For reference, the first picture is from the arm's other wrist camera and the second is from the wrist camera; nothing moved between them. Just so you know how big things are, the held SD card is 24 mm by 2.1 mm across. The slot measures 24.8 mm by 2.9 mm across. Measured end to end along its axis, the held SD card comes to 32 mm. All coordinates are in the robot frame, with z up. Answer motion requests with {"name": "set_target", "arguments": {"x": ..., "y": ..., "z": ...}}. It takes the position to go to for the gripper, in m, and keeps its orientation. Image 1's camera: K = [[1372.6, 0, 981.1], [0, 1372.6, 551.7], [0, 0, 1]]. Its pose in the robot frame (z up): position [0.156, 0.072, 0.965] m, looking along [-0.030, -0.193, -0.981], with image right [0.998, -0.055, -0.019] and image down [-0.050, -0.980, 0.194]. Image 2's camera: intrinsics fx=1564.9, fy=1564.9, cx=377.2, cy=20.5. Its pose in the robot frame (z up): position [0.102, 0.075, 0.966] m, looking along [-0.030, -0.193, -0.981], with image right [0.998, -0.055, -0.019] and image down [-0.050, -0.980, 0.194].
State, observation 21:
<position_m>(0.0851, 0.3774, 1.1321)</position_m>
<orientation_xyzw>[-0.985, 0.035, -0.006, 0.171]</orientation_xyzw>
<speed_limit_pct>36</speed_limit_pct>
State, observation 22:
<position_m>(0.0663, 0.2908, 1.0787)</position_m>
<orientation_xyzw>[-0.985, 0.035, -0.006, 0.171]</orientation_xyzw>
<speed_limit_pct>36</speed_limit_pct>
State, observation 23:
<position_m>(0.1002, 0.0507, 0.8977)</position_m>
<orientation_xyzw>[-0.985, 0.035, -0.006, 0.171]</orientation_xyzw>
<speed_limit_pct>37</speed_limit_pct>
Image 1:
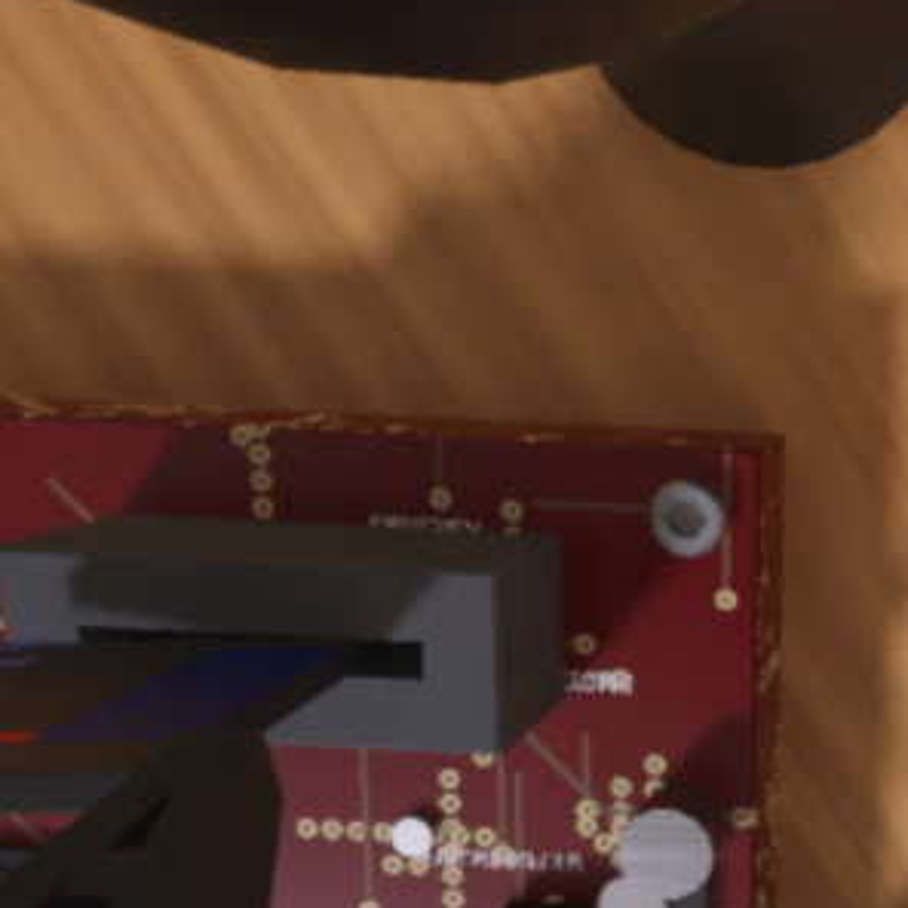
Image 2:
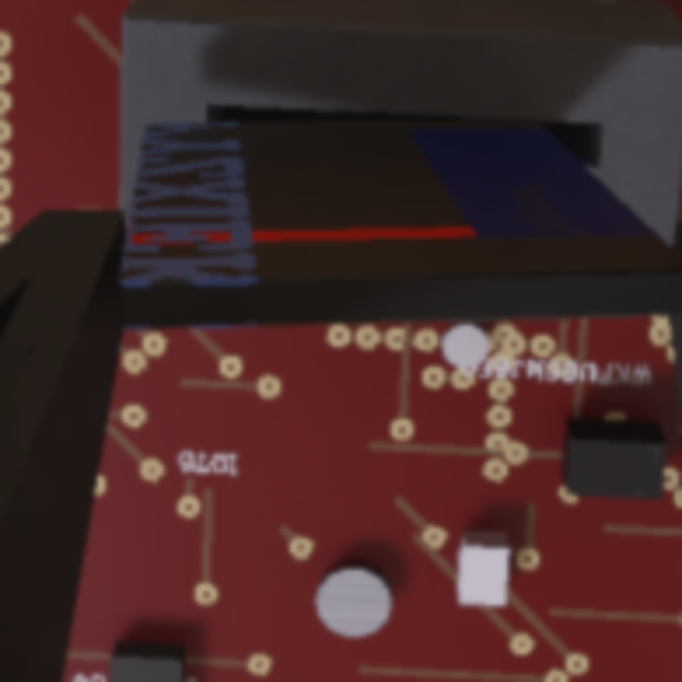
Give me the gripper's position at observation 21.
(0.0851, 0.3774, 1.1321)
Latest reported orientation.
[-0.985, 0.035, -0.006, 0.171]
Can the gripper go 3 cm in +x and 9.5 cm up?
{"name": "set_target", "arguments": {"x": 0.1302, "y": 0.0507, "z": 0.9927}}
